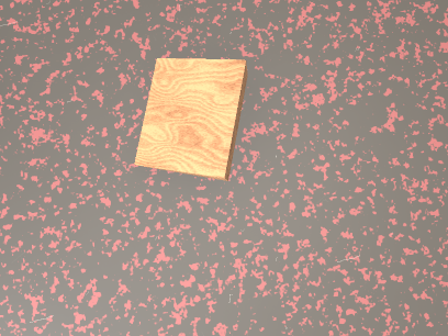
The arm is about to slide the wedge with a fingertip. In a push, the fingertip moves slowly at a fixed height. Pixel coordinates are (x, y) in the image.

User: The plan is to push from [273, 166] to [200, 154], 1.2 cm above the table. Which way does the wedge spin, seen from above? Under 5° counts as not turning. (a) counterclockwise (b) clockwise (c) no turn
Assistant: b
